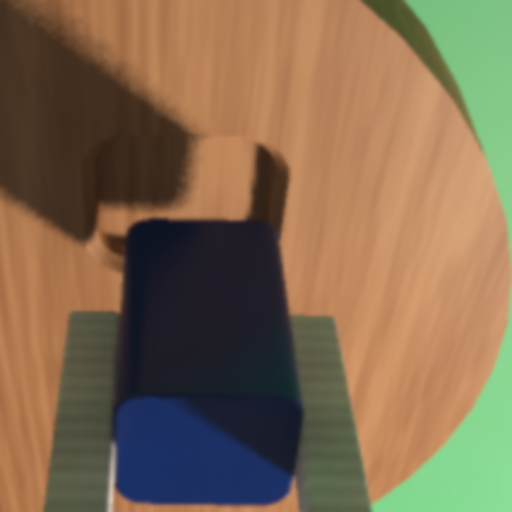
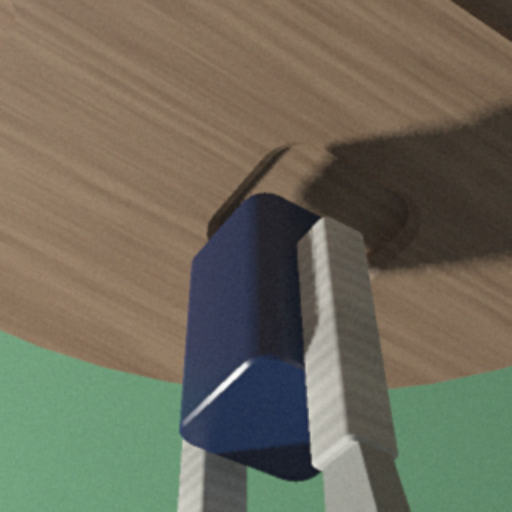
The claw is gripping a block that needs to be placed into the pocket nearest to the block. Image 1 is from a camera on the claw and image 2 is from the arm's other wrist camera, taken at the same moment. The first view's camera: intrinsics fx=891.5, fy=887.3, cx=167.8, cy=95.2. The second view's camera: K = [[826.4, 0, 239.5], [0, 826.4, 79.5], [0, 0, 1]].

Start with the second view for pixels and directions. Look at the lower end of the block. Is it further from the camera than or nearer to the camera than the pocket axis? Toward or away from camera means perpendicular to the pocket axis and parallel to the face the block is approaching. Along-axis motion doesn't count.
Nearer
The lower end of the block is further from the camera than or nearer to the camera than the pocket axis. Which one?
Nearer
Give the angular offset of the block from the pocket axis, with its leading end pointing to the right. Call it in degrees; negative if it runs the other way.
-3
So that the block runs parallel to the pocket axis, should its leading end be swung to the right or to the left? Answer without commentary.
Right
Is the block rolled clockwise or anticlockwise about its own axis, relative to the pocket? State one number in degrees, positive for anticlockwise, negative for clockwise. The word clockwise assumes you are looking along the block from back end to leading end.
0
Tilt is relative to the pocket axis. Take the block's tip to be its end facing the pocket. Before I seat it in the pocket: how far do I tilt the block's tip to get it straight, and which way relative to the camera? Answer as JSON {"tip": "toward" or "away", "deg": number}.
{"tip": "away", "deg": 3}
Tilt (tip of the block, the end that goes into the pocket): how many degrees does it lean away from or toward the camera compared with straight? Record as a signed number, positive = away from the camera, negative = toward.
-3°
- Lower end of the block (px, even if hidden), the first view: [200, 272]
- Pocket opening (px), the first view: [183, 210]
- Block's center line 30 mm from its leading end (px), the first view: [205, 446]
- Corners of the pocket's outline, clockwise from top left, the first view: [92, 142], [281, 147], [264, 271], [98, 266]
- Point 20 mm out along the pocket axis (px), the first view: [182, 315]
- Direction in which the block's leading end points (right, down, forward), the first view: [0.01, -0.56, 0.83]
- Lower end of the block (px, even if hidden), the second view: [276, 255]
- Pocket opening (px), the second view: [312, 229]
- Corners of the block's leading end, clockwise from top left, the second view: [259, 185], [369, 242], [291, 316], [185, 267]
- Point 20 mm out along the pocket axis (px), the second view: [314, 316]
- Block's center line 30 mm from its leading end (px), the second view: [283, 417]
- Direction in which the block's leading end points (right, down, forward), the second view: [0.01, -0.56, 0.83]
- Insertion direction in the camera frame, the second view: [0.06, -0.51, 0.86]
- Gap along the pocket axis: 7.7 mm
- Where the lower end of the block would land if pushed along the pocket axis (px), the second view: [277, 224]
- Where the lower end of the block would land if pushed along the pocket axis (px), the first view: [199, 235]
